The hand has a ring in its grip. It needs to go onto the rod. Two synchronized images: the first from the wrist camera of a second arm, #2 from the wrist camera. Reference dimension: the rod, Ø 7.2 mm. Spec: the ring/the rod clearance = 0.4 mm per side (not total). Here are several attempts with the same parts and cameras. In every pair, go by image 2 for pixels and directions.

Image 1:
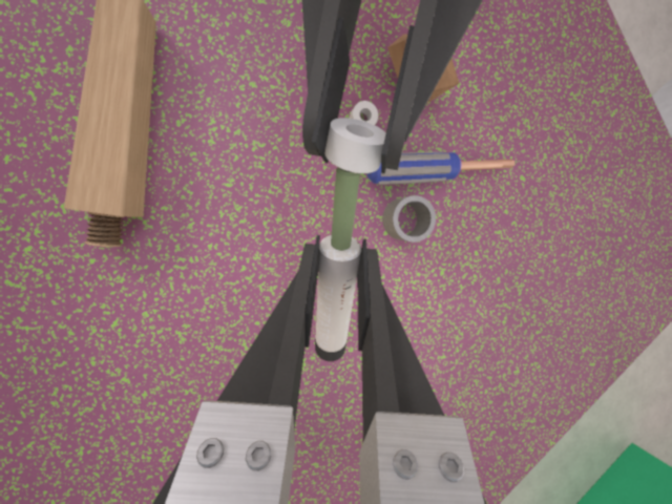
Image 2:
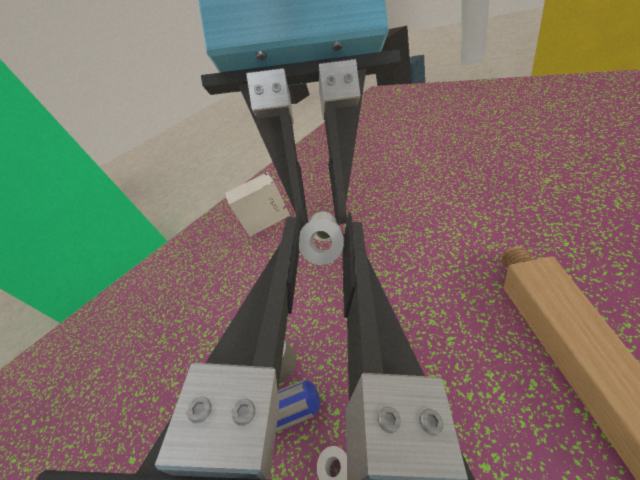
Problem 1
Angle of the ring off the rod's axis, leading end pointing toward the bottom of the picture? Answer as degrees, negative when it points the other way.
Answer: 1
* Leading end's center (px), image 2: (323, 240)
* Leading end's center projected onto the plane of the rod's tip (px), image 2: (323, 239)
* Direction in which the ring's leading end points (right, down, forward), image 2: [0.11, -0.06, 0.99]

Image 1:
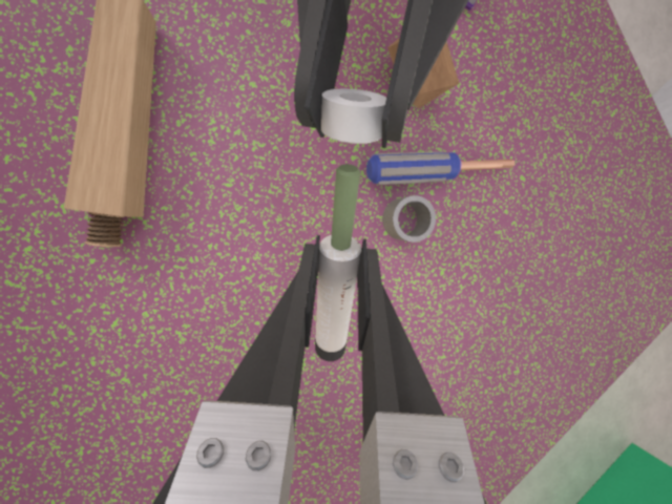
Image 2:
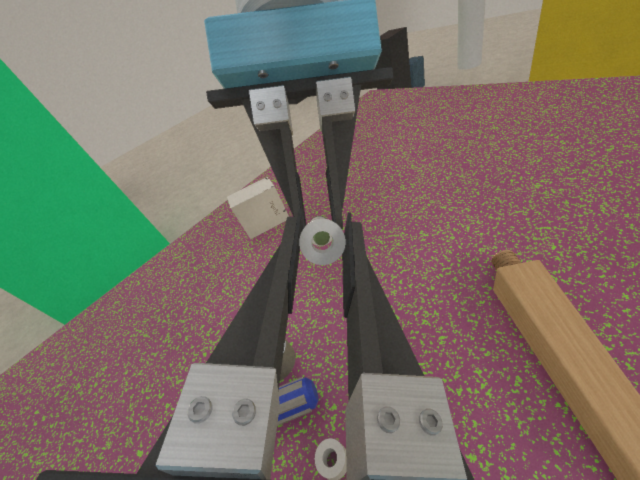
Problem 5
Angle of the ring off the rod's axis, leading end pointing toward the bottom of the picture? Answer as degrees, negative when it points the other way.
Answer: 0
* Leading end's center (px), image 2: (322, 239)
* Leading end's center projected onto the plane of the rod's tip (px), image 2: (321, 237)
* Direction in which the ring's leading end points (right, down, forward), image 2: [-0.03, -0.09, 1.00]

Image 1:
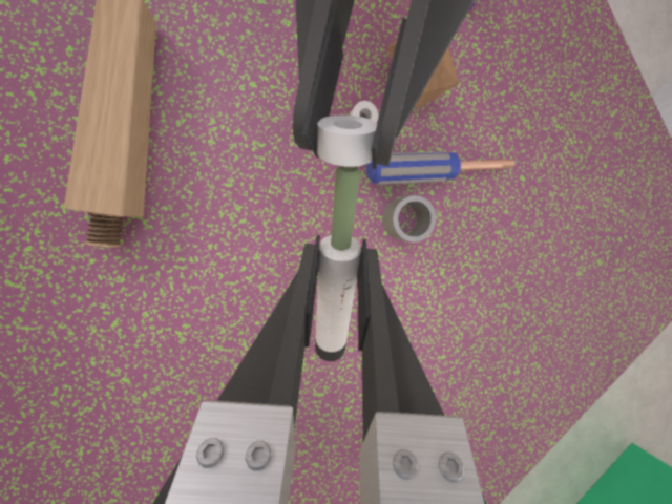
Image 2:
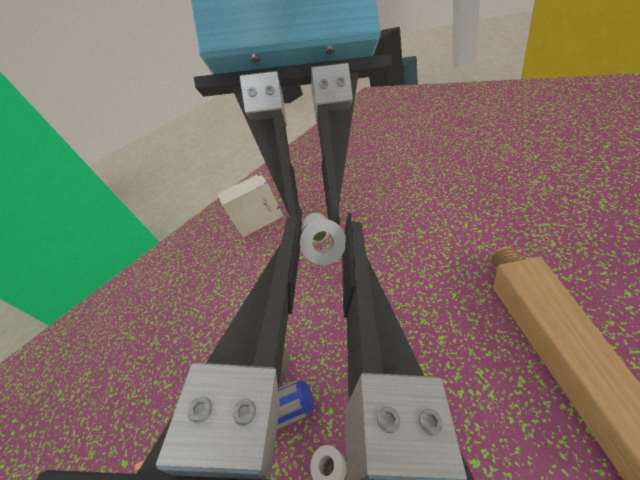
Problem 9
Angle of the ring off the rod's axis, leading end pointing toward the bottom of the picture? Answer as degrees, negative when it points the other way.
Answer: 0
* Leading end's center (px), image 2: (321, 239)
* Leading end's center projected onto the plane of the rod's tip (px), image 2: (321, 239)
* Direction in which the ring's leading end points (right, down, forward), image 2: [-0.09, -0.09, 0.99]

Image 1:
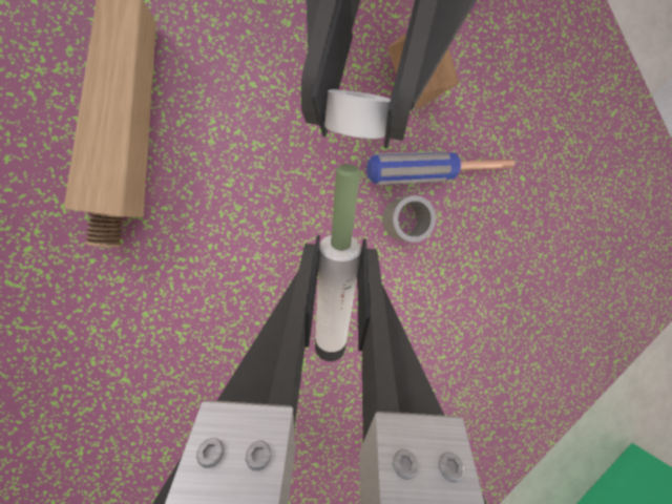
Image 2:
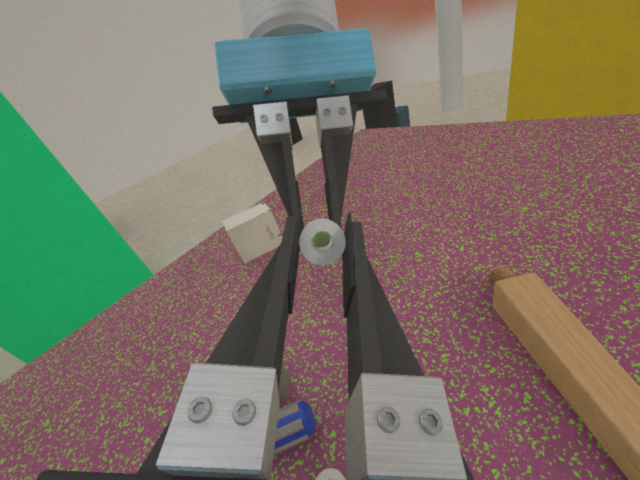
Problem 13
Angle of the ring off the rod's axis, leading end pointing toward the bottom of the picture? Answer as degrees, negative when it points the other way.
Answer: -8
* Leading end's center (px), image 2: (322, 239)
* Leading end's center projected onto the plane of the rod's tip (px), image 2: (320, 240)
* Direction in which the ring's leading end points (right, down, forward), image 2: [-0.03, -0.09, 1.00]
